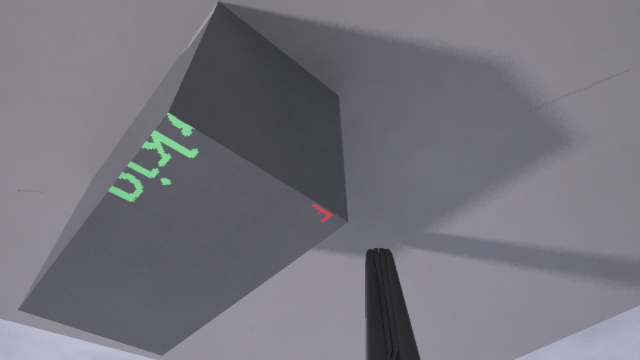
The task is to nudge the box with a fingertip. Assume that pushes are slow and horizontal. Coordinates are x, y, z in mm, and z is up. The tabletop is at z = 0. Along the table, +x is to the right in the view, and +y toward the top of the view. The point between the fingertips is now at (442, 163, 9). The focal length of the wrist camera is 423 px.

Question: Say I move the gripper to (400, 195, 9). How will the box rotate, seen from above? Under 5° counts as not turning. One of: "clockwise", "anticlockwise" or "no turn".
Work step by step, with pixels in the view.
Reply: The push goes from (377, 255) to (216, 174).
In the view, it goes mostly left.
The center of mass is at (187, 196). Projected to the push's height, it's at (197, 164).
The push's line passes through the center of mass.
Pushing left, through the center of mass, slides it with almost no turn.
Answer: no turn

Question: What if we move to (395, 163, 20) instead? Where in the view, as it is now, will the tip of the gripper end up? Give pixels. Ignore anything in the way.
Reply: (211, 290)

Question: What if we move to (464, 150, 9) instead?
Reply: (444, 280)
